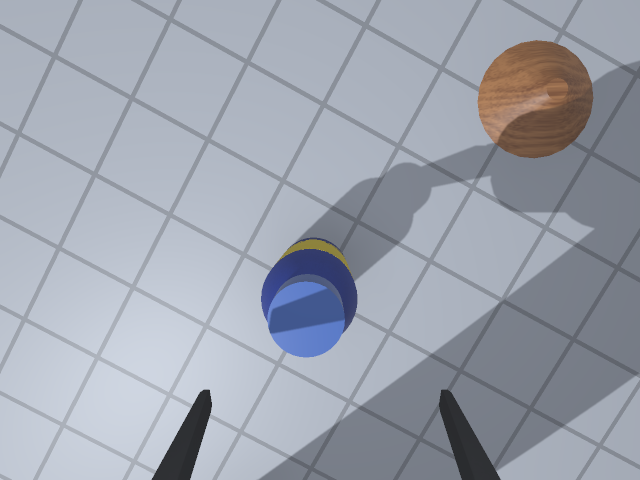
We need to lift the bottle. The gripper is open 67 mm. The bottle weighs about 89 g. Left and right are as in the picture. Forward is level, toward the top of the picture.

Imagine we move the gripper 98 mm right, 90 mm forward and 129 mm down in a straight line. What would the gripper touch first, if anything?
The bottle
